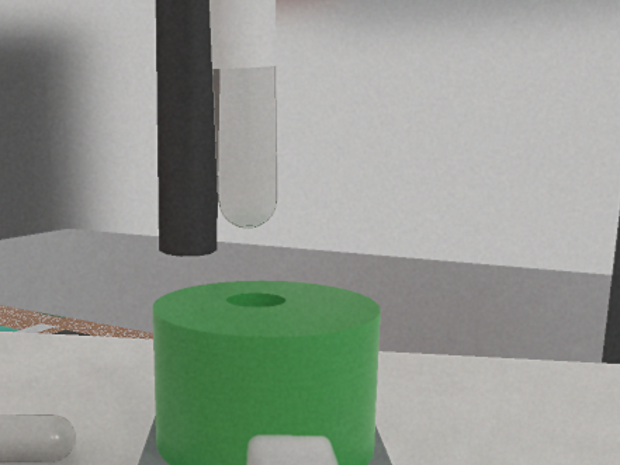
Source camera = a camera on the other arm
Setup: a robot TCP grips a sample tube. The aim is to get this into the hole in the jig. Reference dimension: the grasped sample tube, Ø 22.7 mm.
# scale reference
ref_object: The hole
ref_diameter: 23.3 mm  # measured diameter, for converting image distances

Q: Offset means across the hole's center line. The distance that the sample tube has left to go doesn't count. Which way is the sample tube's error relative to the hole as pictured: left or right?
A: Left
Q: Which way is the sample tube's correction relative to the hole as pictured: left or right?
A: Right
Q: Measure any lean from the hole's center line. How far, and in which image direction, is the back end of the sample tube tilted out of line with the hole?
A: 2° to the left
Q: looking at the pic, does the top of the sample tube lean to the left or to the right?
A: left
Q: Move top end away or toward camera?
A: away
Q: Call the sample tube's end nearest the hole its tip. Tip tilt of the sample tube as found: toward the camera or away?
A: As found, the tip is tilted 7° away from the camera.
